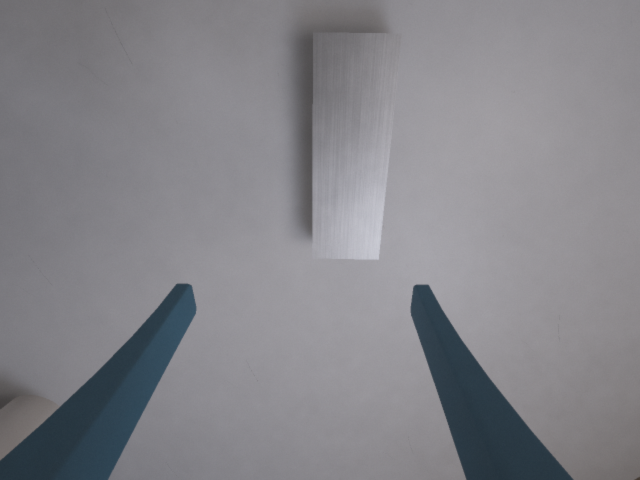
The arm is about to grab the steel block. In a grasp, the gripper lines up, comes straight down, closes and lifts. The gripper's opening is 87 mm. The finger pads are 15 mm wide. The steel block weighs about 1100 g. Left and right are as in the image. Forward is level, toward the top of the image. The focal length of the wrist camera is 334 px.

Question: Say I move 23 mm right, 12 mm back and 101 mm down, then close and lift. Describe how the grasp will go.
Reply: It swings in the fingers, since they grip too far from its center of mass.

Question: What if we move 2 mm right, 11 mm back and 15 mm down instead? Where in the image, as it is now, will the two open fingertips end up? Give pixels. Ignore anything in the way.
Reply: [214, 298] and [406, 299]

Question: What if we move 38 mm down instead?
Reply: [221, 252] and [394, 252]

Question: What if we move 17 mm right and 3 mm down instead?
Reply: [237, 293] and [451, 294]

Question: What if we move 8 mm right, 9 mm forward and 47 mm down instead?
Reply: [239, 228] and [408, 228]

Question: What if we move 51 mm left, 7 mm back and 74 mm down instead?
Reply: [156, 234] and [297, 234]

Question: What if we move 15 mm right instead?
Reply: [231, 297] and [449, 298]

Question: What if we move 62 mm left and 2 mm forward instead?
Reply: [41, 292] and [256, 292]

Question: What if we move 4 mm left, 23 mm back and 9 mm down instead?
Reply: [201, 326] and [393, 328]
